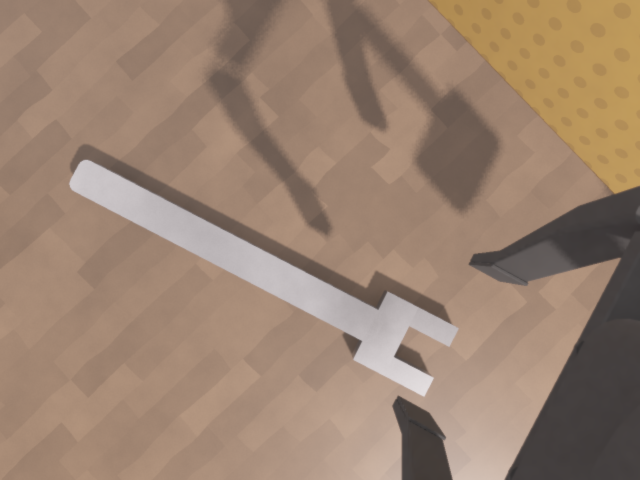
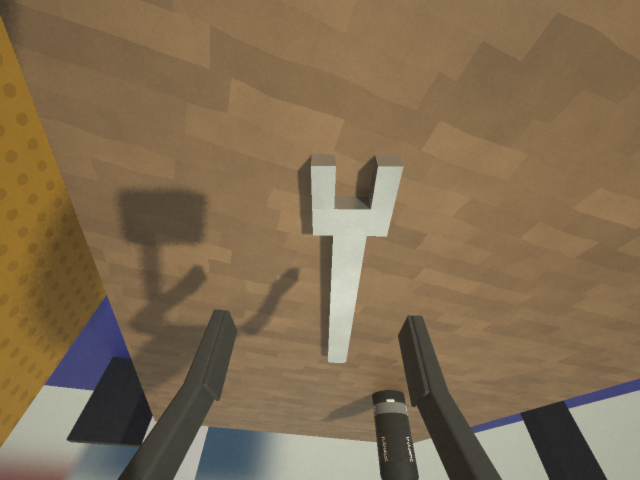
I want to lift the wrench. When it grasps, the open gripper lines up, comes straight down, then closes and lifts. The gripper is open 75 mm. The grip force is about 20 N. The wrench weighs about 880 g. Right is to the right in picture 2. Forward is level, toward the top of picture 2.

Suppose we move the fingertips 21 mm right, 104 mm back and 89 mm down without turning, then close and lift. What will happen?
It's held firmly, and lifts cleanly.
